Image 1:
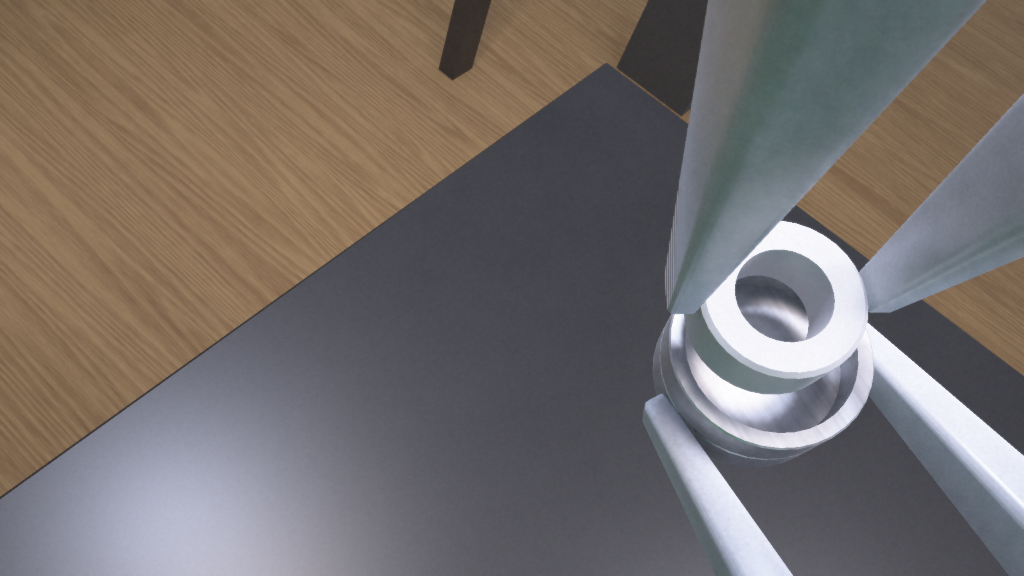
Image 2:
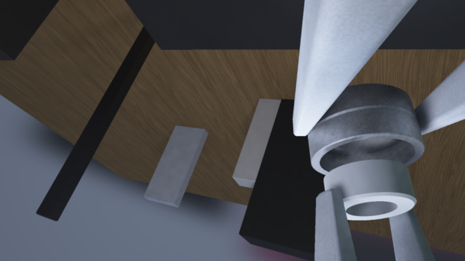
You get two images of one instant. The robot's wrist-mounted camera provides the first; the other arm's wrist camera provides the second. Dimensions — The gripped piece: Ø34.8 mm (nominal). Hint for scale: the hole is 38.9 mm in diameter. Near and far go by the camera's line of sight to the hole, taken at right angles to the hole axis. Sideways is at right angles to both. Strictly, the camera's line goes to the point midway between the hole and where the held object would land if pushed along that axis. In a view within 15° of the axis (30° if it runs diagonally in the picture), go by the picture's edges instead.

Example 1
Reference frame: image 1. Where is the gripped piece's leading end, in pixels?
(762, 317)
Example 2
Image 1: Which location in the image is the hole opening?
(771, 347)
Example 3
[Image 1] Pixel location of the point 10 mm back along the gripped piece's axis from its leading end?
(777, 302)
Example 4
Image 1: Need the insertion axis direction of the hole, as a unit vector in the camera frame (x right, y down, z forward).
[0.01, 0.38, 0.92]
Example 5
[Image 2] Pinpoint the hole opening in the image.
(365, 158)
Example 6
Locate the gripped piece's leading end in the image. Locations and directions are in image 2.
(364, 176)
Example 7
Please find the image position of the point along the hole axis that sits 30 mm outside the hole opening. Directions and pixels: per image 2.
(380, 229)
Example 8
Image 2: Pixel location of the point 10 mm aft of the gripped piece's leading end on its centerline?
(369, 198)
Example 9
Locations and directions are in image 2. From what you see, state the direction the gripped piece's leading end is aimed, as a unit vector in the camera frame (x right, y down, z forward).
[0.00, -0.86, 0.50]
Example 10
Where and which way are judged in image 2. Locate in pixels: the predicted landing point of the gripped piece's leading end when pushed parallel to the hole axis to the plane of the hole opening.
(362, 164)
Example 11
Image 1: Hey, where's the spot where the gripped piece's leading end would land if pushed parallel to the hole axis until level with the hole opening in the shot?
(754, 326)
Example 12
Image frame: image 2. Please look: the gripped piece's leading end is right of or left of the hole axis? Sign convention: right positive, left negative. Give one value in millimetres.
-2
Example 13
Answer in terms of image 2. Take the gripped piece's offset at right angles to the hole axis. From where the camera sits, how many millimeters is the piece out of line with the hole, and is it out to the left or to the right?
2 mm, to the left
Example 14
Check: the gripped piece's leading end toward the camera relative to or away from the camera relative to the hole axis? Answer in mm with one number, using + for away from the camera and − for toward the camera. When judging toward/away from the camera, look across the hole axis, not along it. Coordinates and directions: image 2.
6
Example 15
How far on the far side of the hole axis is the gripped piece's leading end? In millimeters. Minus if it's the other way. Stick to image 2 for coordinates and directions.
6
